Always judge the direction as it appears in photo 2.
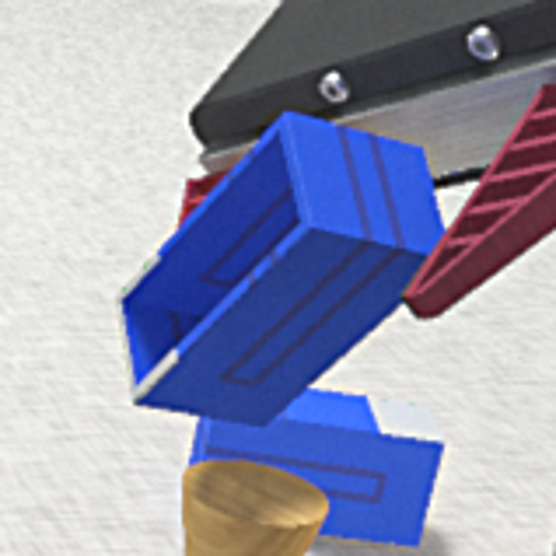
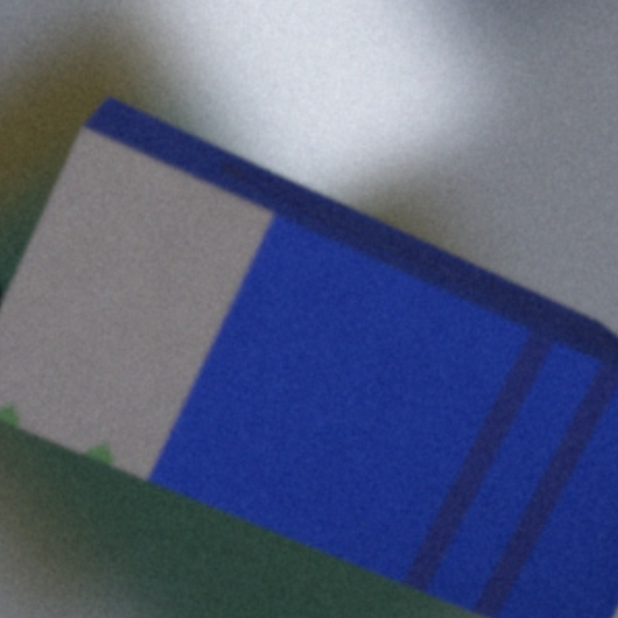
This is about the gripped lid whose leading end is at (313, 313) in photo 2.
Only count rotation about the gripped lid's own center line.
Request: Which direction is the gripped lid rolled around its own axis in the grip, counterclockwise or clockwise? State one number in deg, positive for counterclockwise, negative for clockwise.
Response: -25
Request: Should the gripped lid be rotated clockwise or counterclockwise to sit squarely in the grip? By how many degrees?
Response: counterclockwise, 25°
